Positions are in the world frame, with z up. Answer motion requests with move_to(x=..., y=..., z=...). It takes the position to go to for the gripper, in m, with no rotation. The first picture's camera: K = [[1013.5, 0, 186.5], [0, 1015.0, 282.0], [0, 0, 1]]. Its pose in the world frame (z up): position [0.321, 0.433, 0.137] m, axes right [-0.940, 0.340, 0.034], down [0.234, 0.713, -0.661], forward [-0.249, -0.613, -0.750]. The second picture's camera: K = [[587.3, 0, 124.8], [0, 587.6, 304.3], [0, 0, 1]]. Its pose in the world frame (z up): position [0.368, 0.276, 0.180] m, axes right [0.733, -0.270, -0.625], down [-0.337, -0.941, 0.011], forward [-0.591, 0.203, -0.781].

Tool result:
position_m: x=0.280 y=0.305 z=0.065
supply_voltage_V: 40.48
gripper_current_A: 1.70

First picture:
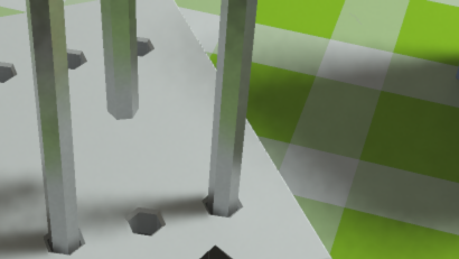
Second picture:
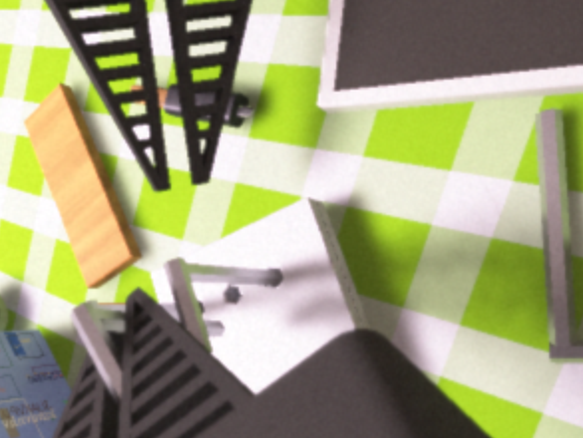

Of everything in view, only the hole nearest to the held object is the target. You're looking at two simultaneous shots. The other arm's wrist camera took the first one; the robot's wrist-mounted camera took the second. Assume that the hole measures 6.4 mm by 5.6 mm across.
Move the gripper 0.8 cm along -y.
move_to(x=0.280, y=0.297, z=0.065)

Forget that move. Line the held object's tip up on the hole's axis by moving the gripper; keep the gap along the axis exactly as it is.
move_to(x=0.280, y=0.317, z=0.065)
